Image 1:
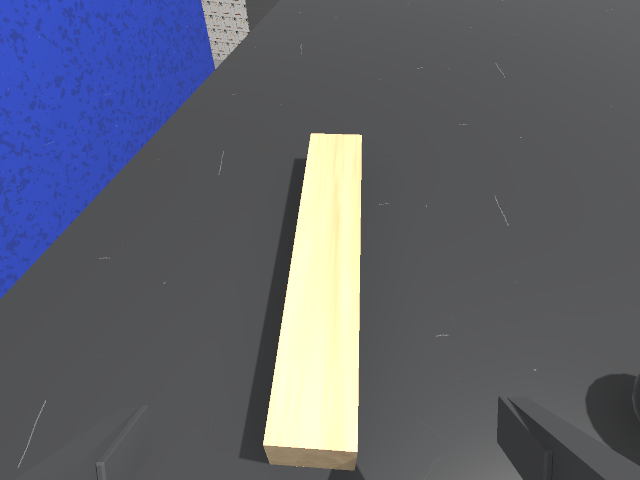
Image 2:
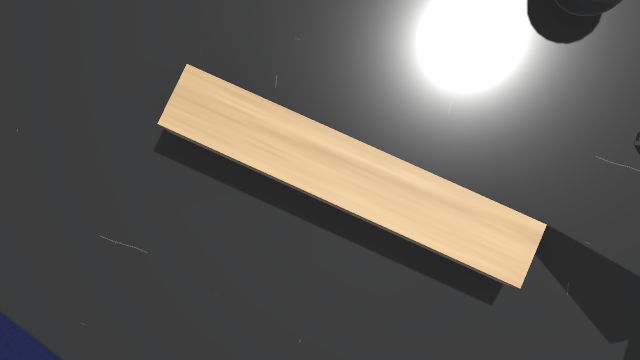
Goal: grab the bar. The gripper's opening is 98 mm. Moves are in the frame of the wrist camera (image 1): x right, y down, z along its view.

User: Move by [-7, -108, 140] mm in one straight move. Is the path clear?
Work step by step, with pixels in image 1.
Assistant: Path of the gripper's tip: [323, 422] to [309, 147]
Height above the table: 81 mm to 51 mm
Nothing is in the way.
Answer: Yes.

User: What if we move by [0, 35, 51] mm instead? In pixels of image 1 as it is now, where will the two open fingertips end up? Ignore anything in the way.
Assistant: [200, 459] and [444, 452]

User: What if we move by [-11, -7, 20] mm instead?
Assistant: [142, 379] and [439, 371]

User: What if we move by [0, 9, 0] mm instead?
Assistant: [150, 460] and [496, 451]

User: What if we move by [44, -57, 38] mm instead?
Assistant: [308, 227] and [572, 221]

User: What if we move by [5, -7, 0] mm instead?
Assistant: [169, 404] and [516, 395]

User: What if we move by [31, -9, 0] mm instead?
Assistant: [260, 396] and [606, 387]

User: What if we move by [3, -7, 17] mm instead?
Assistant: [180, 383] and [483, 375]
